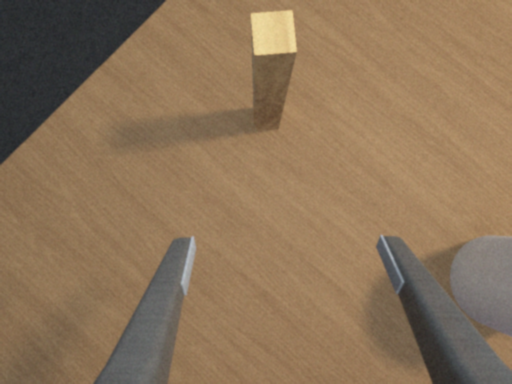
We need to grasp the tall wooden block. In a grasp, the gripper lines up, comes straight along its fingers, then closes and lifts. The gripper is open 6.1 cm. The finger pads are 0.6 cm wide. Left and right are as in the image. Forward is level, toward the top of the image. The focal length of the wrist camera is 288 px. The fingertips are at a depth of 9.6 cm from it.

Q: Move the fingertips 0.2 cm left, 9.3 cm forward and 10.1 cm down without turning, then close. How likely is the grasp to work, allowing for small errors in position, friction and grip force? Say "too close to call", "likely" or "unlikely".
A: unlikely
